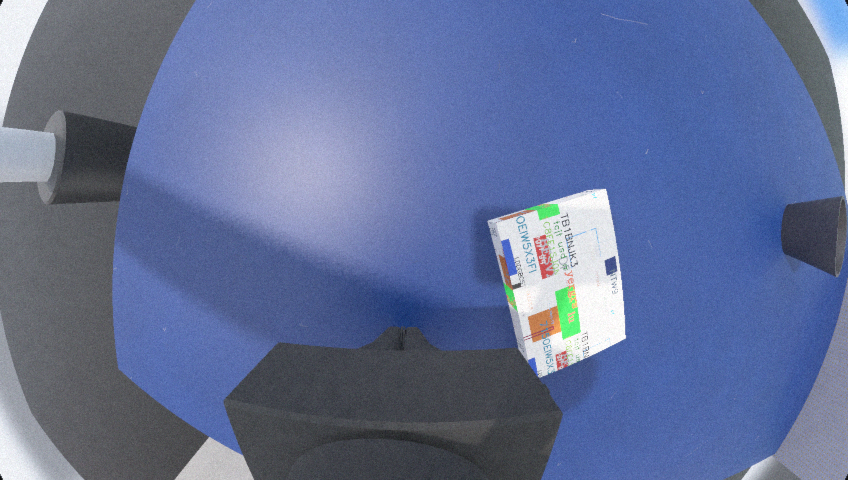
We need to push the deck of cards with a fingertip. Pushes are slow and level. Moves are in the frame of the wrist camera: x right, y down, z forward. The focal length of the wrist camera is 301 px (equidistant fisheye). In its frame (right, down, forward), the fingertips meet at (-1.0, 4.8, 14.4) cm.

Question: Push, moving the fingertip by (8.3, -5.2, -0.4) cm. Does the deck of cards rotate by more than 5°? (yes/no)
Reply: yes

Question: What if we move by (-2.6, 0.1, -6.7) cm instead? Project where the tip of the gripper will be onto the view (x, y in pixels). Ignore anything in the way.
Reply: (303, 404)

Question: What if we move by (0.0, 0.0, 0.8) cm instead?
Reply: (404, 333)

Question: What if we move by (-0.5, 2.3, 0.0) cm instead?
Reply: (394, 378)
